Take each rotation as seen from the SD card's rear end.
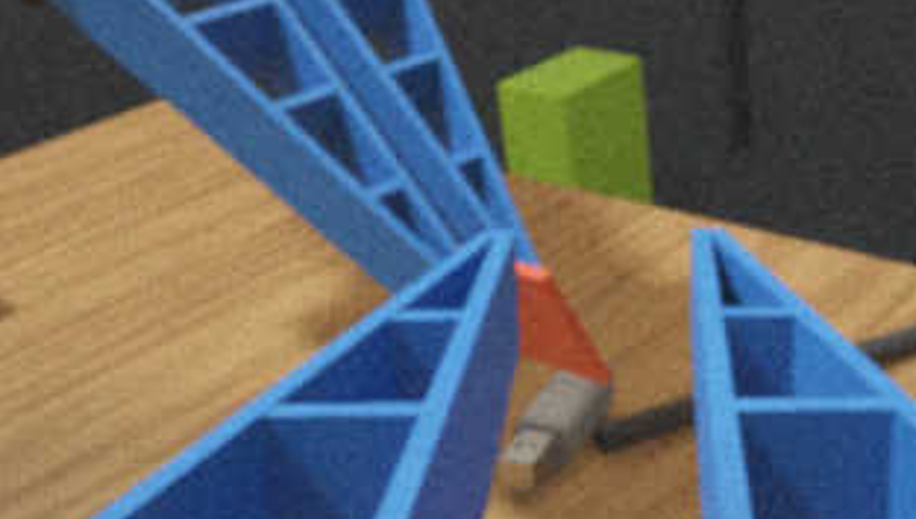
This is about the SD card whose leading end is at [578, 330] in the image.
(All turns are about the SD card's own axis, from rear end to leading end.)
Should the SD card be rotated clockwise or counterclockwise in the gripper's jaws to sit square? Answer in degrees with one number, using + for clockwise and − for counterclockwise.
-20
